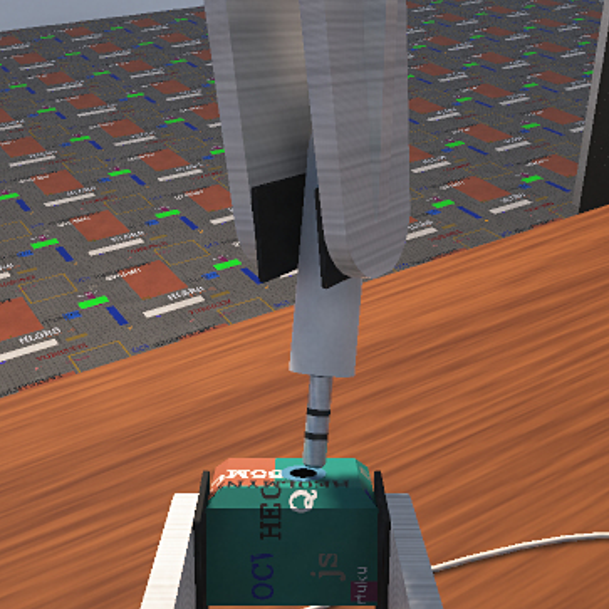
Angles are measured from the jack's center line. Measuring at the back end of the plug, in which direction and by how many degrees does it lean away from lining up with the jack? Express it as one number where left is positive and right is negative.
-5°
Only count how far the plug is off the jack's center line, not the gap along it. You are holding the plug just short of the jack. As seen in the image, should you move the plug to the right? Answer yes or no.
No
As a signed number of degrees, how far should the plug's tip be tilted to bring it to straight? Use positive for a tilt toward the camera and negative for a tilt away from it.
-8°
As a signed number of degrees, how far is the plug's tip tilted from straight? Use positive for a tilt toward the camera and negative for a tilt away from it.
+8°
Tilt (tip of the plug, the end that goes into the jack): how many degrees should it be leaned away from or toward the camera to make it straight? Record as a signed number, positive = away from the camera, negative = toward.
8°
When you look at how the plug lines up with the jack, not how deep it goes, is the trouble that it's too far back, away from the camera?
No
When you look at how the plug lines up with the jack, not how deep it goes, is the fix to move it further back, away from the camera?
Yes
